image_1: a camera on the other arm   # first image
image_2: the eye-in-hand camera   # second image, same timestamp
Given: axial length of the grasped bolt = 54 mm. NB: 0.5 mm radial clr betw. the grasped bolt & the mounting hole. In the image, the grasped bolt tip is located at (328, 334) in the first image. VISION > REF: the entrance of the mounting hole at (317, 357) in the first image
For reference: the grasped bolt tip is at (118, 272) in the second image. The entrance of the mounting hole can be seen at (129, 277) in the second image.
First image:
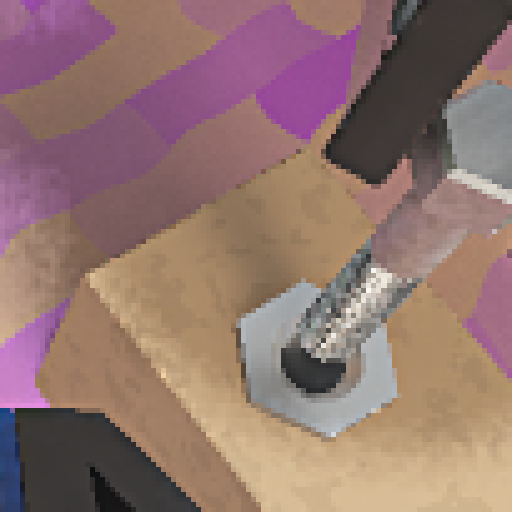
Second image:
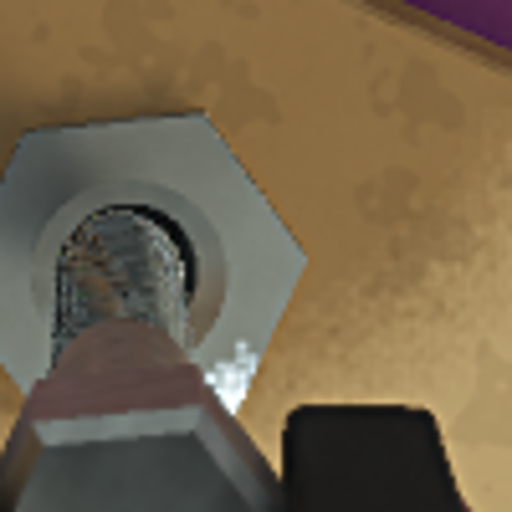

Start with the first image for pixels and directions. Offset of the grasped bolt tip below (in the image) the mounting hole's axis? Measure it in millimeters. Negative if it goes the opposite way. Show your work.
Tip at (328, 334), mounting hole at (317, 357)
Gap along the axis ≈ 4.7 mm
Pushed straight in, it lands at (316, 347)
Its miss has a component of 10.1 px up in the image
Scale that way ≈ 6.91 px/mm
Offset = 10.1 / 6.91 = 1.5 mm
Answer: -1.5
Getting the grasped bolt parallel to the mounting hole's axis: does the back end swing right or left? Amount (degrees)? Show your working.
Tip at (328, 334)
50 mm back along its center line: (487, 157)
If it were straight, that would be at (502, 145)
The difference has a component of 17.3 px left
At about 9.95 px/mm, that's 17.3 / 9.95 = 1.7 mm
Its back end leans asin(1.7 / 50) = 2° that way, so its tip points right
Answer: 2° right
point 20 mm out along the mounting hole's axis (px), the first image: (373, 298)
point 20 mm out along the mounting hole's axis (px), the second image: (139, 343)
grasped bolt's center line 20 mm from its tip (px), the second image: (122, 354)
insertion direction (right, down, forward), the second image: [-0.02, -0.18, 0.98]
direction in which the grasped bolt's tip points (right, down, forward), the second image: [0.00, -0.22, 0.98]
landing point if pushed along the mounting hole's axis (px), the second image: (116, 258)
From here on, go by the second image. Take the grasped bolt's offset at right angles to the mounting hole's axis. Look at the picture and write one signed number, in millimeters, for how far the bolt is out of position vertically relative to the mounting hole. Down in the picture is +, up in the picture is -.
-1.2 mm
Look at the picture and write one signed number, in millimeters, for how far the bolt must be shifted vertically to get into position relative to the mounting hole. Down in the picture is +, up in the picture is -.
+1.2 mm
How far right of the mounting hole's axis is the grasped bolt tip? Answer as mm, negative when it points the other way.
-0.8
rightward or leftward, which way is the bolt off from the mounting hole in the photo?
leftward
